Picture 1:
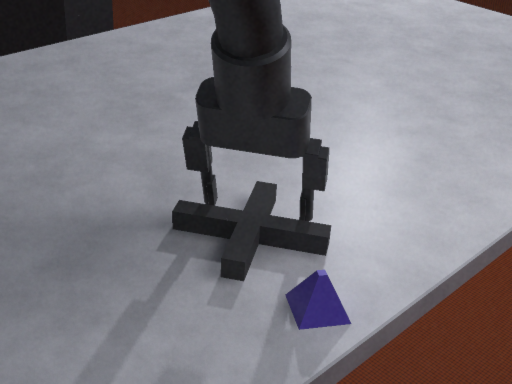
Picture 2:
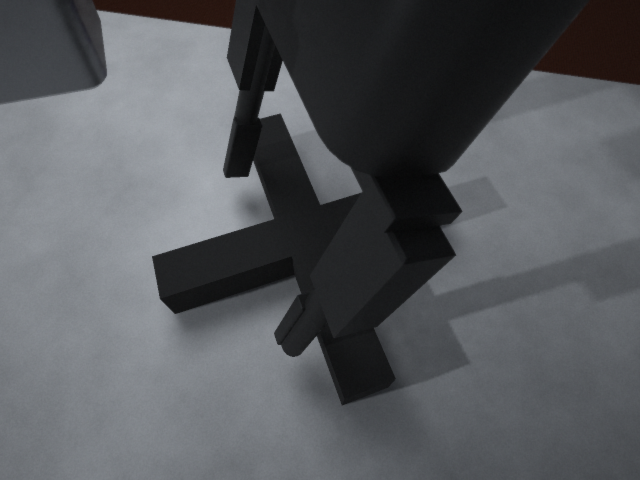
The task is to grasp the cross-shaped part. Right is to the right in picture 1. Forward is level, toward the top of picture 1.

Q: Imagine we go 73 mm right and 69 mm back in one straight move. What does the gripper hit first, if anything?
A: The cross-shaped part
